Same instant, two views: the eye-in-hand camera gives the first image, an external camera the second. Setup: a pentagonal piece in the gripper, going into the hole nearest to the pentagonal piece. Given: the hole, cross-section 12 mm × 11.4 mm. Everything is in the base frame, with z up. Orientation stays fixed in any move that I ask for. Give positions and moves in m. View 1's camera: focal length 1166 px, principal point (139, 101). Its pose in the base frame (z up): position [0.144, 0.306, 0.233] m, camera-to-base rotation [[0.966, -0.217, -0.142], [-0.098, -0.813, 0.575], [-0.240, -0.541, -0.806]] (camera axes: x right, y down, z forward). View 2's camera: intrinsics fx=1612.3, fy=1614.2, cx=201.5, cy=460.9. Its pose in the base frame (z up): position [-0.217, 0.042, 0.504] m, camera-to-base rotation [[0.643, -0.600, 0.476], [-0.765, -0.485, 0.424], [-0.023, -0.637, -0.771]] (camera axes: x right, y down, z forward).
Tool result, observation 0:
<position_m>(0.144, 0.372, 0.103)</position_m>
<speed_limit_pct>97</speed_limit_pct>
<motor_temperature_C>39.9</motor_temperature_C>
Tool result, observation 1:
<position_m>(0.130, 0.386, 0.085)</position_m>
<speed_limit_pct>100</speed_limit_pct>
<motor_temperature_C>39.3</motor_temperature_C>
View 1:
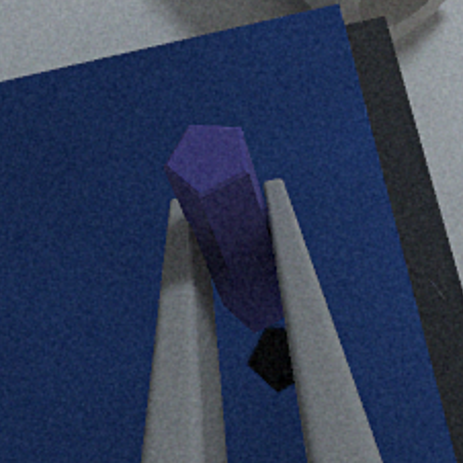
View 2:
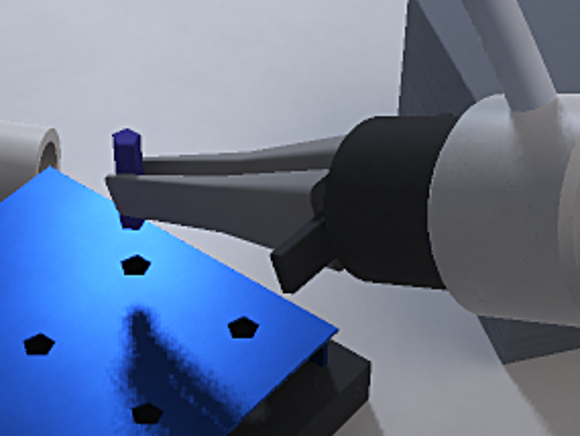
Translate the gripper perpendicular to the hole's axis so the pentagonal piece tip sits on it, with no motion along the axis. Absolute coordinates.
(0.130, 0.386, 0.085)
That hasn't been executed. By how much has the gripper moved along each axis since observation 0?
(-0.014, 0.014, -0.018)
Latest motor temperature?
39.3 C
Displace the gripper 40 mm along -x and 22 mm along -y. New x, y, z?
(0.090, 0.364, 0.085)
